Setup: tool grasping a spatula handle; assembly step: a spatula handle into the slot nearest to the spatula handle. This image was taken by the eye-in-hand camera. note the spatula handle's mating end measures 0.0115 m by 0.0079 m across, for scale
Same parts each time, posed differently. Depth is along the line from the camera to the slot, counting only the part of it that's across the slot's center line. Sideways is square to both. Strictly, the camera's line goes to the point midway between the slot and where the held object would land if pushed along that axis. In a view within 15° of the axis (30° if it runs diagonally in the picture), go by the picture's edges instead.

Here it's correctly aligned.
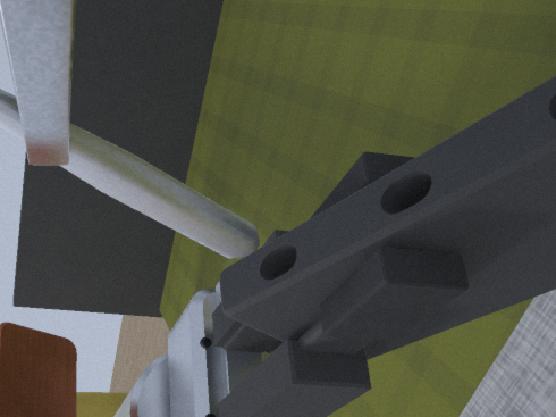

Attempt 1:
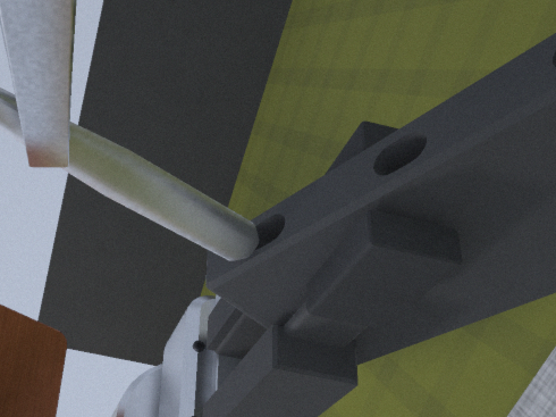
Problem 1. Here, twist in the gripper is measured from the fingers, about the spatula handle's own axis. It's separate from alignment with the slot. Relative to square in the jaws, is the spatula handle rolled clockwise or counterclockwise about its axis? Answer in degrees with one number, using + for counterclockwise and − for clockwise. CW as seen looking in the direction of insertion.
+32
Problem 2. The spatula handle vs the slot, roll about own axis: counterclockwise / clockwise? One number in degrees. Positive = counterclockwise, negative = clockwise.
+32
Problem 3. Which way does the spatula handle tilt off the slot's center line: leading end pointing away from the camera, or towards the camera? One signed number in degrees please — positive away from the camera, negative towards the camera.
+7
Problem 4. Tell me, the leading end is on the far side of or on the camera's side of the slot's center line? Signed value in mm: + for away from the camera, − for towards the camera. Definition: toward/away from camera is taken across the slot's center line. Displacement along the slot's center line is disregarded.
+0.7
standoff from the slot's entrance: 0.6 mm

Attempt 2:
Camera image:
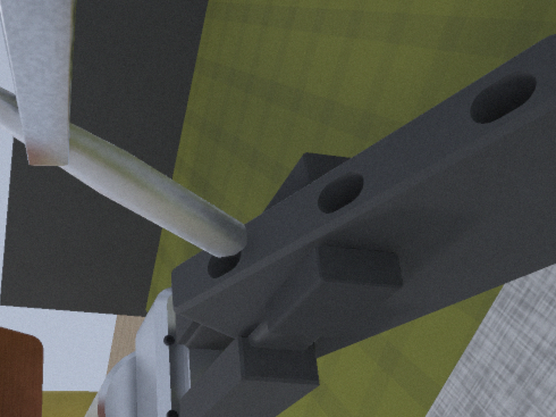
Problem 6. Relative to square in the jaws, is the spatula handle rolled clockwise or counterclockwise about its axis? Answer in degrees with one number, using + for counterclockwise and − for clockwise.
+9
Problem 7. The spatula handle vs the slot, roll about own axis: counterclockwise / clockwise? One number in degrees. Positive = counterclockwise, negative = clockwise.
+8
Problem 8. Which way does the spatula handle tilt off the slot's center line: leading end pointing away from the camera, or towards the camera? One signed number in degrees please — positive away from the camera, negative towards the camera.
+4
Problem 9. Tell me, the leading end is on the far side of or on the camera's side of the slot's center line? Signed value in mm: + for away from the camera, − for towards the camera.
-4.8
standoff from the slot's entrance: 2.9 mm

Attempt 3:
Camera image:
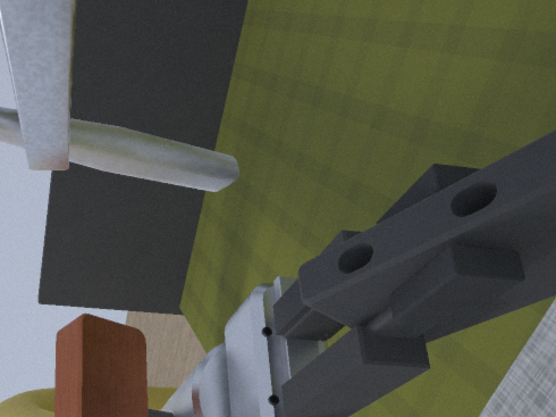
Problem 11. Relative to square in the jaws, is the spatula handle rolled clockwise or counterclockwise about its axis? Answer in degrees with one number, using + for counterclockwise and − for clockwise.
0
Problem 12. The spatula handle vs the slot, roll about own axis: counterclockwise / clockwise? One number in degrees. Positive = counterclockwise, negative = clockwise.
0
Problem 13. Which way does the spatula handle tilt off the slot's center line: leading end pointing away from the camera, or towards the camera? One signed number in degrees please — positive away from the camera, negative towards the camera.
+17
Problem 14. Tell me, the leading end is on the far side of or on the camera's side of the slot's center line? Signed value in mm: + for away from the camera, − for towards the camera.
+4.6
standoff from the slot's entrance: 59.1 mm
